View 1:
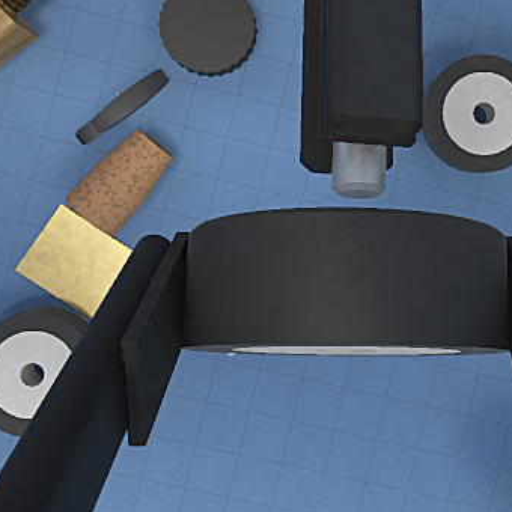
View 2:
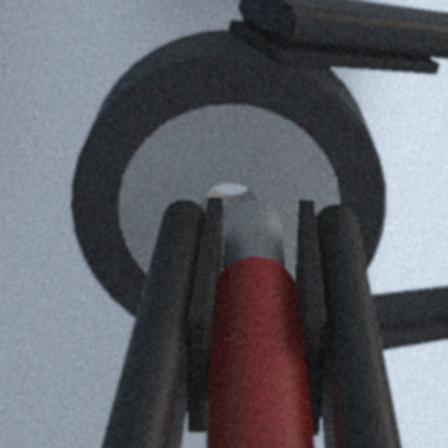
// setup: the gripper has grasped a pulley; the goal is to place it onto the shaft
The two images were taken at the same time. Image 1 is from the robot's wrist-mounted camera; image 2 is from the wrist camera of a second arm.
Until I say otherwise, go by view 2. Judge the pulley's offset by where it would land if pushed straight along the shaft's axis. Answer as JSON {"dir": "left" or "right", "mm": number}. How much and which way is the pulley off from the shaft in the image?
{"dir": "left", "mm": 3.5}
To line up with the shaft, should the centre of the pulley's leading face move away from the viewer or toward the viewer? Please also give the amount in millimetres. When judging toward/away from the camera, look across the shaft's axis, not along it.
0.6 mm toward
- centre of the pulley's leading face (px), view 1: (348, 237)
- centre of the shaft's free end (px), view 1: (358, 194)
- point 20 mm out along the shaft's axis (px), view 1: (356, 324)
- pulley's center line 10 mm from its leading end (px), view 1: (347, 301)
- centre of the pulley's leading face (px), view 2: (229, 211)
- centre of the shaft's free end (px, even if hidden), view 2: (252, 223)
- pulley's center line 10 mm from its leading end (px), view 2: (230, 186)
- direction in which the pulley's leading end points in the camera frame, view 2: [0.04, 0.34, -0.94]
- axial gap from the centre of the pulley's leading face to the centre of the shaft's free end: 6.2 mm
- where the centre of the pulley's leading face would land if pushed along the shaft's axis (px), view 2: (229, 227)
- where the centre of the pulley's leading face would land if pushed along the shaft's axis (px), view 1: (349, 198)
